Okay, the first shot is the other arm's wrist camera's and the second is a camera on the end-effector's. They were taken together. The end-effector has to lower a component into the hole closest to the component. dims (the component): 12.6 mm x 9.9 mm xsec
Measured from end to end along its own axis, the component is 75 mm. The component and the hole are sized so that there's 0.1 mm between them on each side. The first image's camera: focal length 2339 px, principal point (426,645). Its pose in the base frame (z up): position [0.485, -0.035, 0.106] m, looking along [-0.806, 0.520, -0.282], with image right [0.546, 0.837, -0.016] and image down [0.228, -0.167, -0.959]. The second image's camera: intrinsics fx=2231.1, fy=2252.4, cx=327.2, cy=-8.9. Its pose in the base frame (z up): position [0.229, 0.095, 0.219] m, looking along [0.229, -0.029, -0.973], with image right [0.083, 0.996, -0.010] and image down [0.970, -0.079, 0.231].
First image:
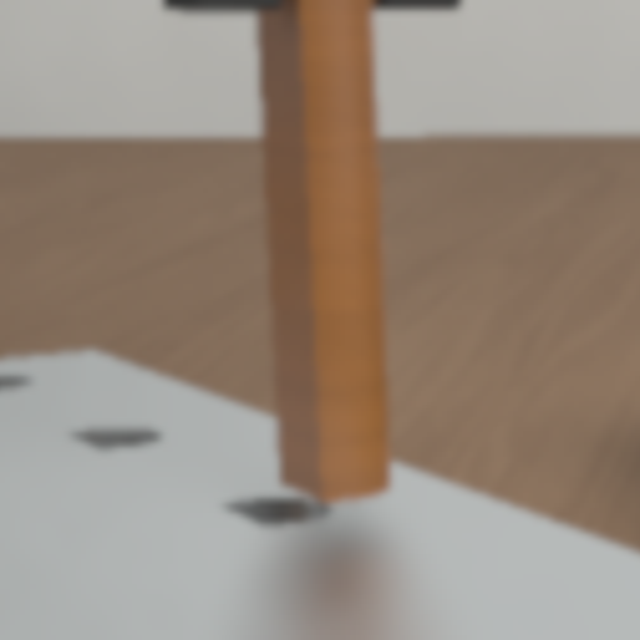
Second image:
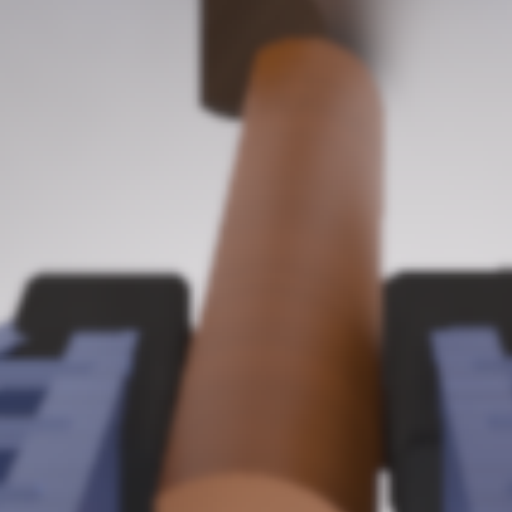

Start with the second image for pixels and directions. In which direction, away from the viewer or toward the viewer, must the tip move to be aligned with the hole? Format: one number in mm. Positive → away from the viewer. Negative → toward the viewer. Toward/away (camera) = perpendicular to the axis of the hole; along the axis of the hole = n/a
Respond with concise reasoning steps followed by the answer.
The second image: tip at (304,117), hole at (245,43)
The first image: tip at (331,488), hole at (272,511)
Let g be the gap along the axis, d the offset away from the second image's camera, and s the offset to the right in the second image
s ≈ 5.2 mm
In the second image it looks 4.8 mm out along the axis: 0.26 g + 0.96 d - 0.06 s = 4.8
In the first image it looks 2.2 mm out along the axis: 0.97 g - 0.21 d + 0.07 s = 2.2
Solving: g = 2.9 mm, d = 4.5 mm
=> -4.5

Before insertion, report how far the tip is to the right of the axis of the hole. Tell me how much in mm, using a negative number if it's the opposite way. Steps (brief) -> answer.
Tip at (304,117), hole at (245,43)
Gap along the axis ≈ 2.9 mm
Pushed straight in, it lands at (305,107)
Its miss has a component of 66.7 px to the right
Scale that way ≈ 12.77 px/mm
Offset = 66.7 / 12.77 = 5.2 mm
=> 5.2

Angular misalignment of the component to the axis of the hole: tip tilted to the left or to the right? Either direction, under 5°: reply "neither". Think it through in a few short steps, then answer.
Tip at (304,117)
50 mm back along its center line: (270,376)
If it were straight, that would be at (285,377)
The difference has a component of 15.0 px to the left
At about 18.01 px/mm, that's 15.0 / 18.01 = 0.8 mm
Its back end leans asin(0.8 / 50) = 1° that way, so its tip points to the right
=> neither

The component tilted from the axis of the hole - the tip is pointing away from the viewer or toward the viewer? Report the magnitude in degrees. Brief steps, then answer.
If it were straight, the component would be seen about 17° from end-on
It's seen about 17° from end-on
Its back end leans 17 - 17 = 0°
=> 0°
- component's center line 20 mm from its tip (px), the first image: (323,298)
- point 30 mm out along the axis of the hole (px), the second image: (224,161)
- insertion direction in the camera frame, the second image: [0.01, -0.23, 0.97]
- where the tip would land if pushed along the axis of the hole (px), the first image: (332,515)

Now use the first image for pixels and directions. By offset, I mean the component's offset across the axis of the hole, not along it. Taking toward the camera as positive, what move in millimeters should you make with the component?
-2.7 mm

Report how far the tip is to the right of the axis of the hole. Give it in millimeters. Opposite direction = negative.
6.3

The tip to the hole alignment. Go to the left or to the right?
left
